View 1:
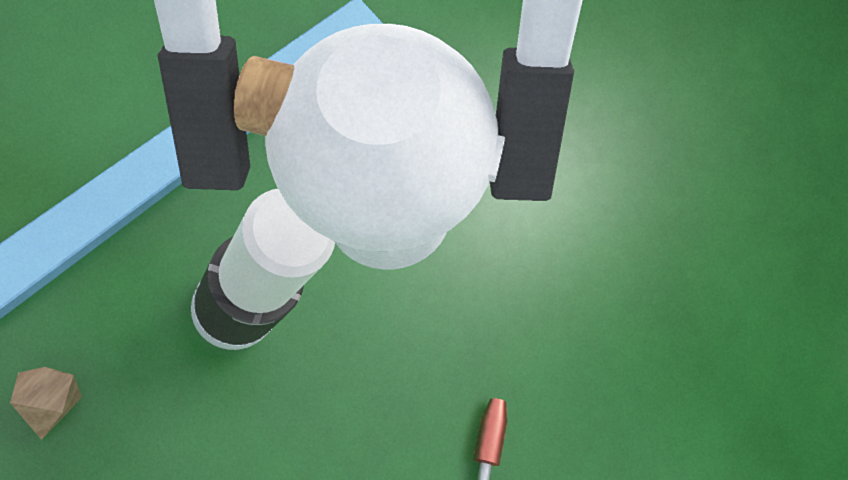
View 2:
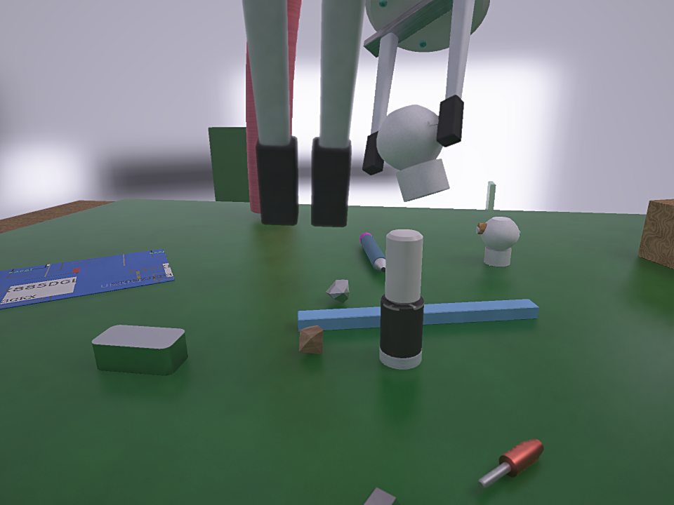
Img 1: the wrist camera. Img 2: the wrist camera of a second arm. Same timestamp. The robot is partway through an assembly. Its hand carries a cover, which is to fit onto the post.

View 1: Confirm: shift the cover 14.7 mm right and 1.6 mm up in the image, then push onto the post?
No. That move goes the wrong way. Swing the cover's top 22° right, pivoting on its bottom. Move the cover 14.7 mm left and 1.6 mm up in the image. Then guide it straight on.
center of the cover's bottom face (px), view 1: (388, 209)
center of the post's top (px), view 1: (292, 229)
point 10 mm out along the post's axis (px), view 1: (302, 214)
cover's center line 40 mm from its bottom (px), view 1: (380, 115)
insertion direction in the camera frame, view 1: [-0.38, 0.30, 0.87]
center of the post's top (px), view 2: (404, 233)
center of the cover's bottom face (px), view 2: (426, 195)
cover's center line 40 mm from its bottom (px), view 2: (406, 125)
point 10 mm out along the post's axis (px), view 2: (405, 216)
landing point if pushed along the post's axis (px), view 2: (424, 237)
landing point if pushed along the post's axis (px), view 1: (353, 243)
